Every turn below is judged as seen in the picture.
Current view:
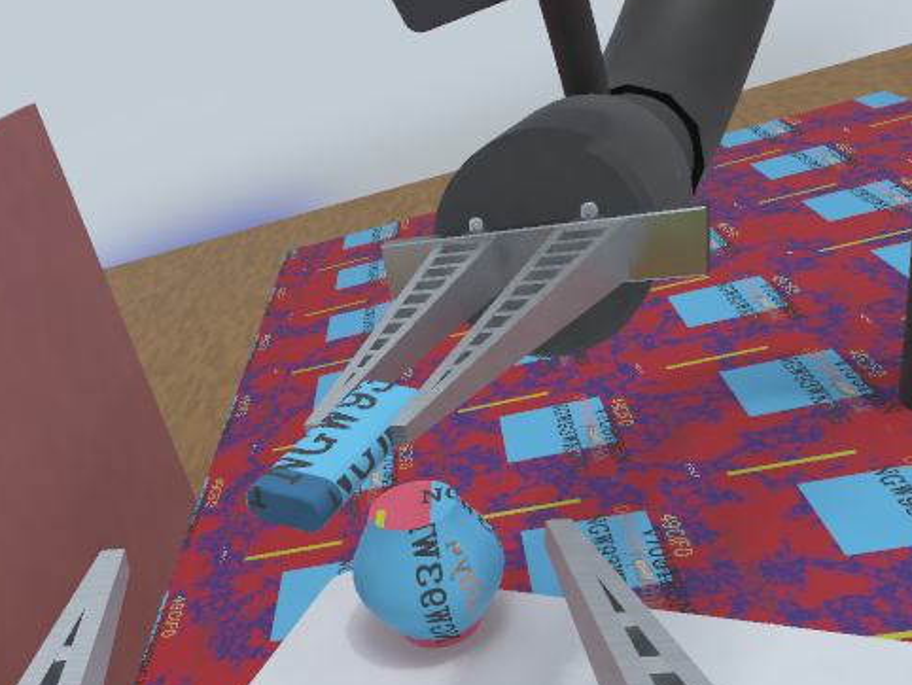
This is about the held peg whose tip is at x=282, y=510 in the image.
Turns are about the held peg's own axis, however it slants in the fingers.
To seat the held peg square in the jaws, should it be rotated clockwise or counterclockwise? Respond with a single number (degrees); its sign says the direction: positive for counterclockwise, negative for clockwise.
+11
